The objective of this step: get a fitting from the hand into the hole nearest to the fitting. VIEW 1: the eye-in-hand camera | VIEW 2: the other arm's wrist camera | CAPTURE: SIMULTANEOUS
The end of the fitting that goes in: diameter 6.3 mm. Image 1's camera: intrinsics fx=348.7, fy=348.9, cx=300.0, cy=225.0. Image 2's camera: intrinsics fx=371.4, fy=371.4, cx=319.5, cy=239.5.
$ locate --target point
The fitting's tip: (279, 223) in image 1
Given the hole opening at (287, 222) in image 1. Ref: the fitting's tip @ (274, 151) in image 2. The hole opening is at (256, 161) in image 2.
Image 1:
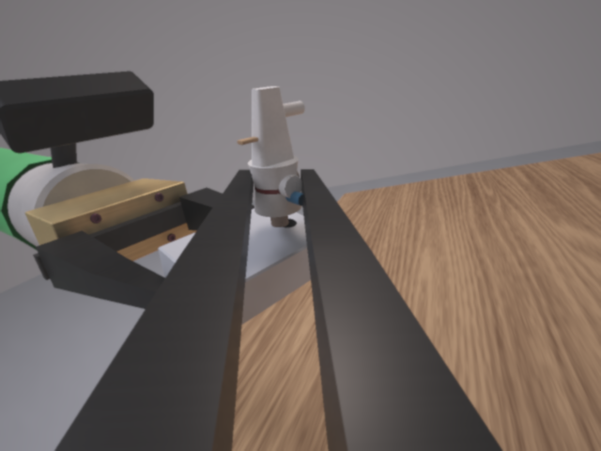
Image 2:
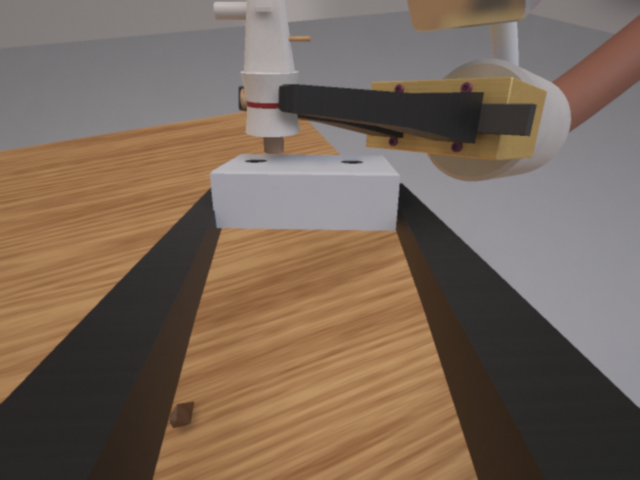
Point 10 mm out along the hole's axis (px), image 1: (287, 198)
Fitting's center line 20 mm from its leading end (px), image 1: (274, 169)
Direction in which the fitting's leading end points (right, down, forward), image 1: [0.07, 0.90, 0.43]
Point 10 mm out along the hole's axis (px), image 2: (254, 127)
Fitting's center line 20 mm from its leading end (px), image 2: (270, 82)
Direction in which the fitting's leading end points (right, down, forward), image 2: [0.00, 0.88, 0.47]
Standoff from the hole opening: 2.6 mm
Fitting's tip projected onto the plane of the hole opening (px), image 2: (274, 160)
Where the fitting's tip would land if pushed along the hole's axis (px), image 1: (280, 230)

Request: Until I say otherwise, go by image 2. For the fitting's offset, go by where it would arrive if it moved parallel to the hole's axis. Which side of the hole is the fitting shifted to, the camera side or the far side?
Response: The far side, 0.9 mm.

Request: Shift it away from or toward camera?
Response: Toward

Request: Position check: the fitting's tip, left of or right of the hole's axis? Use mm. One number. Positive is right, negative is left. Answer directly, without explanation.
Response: 5.8

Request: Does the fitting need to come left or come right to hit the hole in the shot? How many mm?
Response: Left, 5.8 mm

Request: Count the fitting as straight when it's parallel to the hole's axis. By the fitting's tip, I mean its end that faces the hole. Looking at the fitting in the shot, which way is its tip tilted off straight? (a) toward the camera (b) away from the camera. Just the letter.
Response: b

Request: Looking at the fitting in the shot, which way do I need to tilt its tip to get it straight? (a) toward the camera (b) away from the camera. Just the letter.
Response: a
